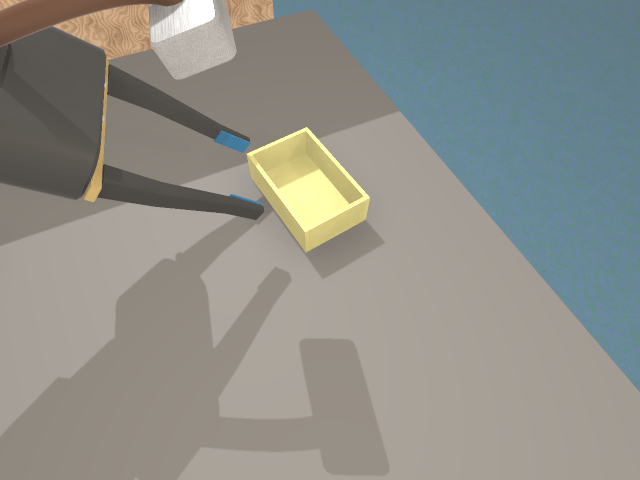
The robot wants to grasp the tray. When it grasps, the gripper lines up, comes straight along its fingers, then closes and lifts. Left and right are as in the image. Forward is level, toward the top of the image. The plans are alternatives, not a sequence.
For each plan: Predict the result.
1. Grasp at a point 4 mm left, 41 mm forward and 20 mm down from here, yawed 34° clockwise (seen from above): It slips out as the fingers close.
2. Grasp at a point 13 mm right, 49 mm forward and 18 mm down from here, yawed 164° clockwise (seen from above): It's held firmly, and lifts cleanly.
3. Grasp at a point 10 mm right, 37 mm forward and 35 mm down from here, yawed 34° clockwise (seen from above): It slips out as the fingers close.
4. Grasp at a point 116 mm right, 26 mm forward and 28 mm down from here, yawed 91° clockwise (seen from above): A finger hits the tray on the way in.
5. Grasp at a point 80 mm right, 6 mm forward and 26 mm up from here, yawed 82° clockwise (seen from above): The fingers miss it, and close on air.
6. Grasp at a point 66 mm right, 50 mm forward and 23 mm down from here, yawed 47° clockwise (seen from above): It's held firmly, and lifts cleanly.
